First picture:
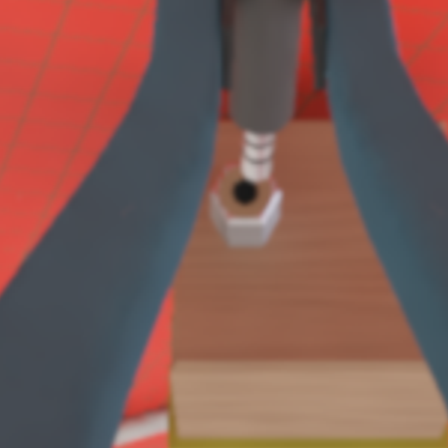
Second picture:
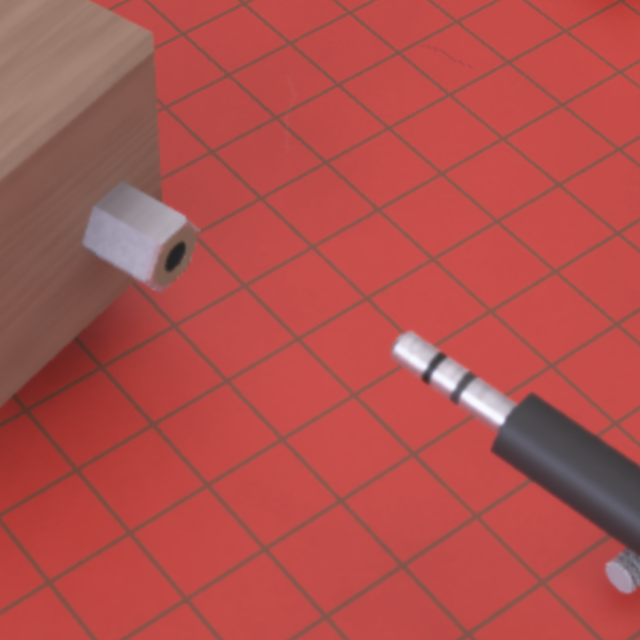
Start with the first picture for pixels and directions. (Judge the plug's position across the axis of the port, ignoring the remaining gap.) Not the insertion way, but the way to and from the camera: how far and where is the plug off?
8.2 mm too close to the camera
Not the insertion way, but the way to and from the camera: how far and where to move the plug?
8.2 mm farther from the camera
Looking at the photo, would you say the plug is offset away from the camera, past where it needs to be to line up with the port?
No
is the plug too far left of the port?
no
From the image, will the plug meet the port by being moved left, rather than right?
Yes
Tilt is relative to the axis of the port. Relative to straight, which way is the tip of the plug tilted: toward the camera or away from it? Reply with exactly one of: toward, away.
toward
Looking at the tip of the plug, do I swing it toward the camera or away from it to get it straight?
Away
